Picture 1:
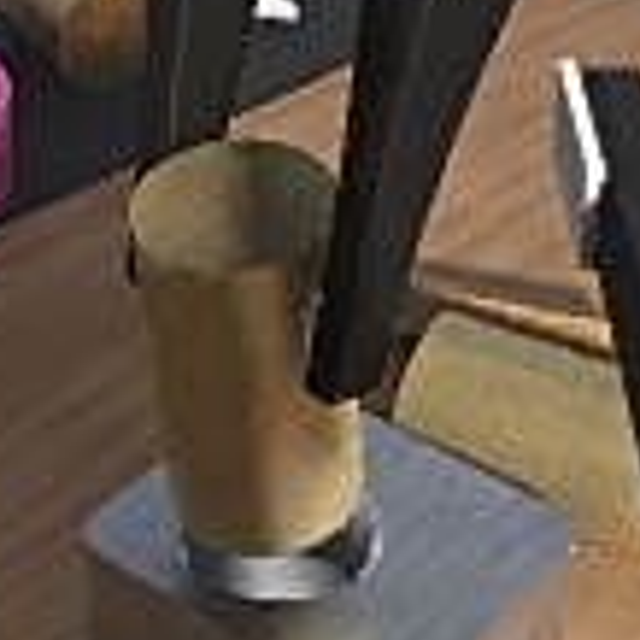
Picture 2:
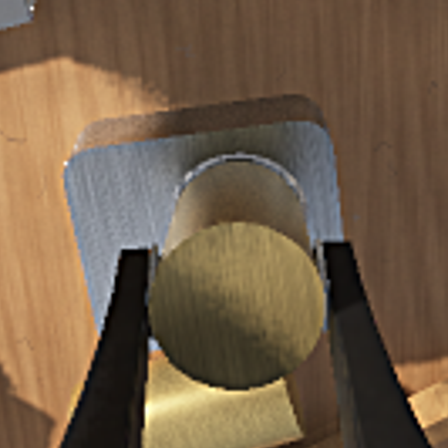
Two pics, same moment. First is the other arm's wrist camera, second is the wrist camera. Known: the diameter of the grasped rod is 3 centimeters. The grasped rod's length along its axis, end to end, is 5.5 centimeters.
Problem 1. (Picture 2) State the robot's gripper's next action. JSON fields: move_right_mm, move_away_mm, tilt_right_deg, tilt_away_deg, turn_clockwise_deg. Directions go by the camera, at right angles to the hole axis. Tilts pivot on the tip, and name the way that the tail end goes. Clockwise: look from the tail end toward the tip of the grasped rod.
{"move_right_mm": 0.1, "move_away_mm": 3.2, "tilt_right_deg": 1, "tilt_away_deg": 11, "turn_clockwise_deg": 0}
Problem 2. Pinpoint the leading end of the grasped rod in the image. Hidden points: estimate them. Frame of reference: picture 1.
[266, 482]
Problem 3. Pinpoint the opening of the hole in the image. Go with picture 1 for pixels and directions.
[278, 526]
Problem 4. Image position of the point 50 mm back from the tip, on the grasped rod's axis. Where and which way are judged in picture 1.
[237, 232]
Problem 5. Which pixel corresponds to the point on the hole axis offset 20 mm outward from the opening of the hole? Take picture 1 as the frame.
[283, 421]
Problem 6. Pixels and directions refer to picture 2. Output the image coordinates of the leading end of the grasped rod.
[238, 226]
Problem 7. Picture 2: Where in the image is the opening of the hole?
[238, 220]
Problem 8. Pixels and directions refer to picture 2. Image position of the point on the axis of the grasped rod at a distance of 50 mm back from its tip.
[237, 297]
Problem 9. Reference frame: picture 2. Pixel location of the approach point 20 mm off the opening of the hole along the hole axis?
[240, 258]
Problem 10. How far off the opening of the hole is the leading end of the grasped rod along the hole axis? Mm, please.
10.2 mm
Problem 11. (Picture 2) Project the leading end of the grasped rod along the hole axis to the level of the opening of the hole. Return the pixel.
[237, 207]
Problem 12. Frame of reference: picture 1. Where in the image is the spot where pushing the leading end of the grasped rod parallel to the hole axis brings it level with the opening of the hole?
[264, 535]
